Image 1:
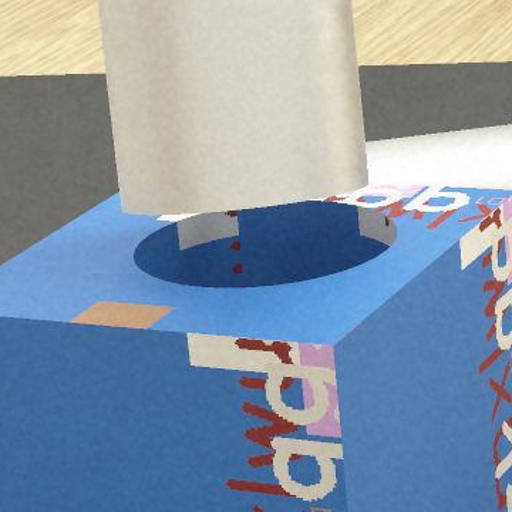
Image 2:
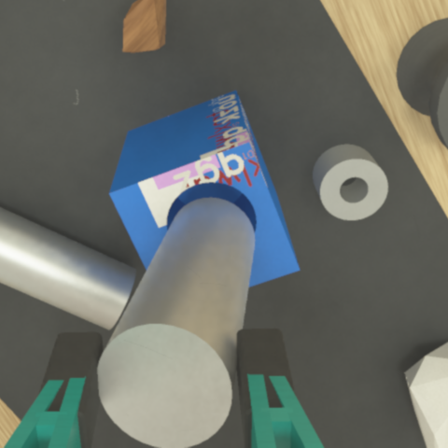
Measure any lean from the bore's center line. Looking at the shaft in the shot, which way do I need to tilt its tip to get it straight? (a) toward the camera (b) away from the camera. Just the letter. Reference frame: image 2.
a

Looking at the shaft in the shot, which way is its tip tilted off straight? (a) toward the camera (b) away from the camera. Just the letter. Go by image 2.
b

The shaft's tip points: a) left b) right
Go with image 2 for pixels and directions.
b

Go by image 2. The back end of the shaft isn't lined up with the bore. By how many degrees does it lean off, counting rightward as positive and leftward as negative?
-9°

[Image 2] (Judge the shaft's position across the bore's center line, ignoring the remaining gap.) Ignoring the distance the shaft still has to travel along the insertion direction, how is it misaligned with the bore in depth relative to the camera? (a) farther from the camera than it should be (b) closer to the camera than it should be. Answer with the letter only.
a

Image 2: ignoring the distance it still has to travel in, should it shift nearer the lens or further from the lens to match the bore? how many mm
nearer the lens, 2.3 mm

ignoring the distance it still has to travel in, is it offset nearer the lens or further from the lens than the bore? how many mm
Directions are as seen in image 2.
further from the lens, 2.3 mm
